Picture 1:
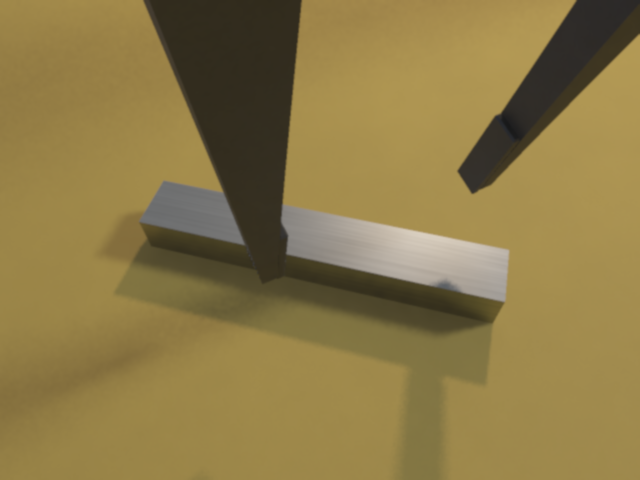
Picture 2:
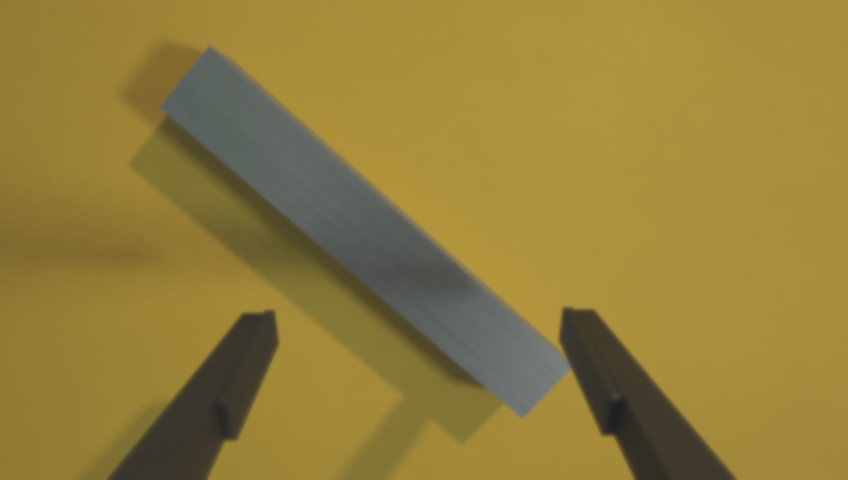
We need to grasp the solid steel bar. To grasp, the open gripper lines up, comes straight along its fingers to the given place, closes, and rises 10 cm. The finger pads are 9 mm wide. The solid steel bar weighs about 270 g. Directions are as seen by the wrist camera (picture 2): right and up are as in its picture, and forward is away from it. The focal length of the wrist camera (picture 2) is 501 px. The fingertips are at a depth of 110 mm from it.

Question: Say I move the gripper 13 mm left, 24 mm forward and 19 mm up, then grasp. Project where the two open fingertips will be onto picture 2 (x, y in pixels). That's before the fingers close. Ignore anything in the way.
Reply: (255, 238) and (488, 236)

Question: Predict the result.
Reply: It's held firmly, and lifts cleanly.

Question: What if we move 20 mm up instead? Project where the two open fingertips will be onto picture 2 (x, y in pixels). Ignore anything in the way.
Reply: (277, 236) and (559, 233)
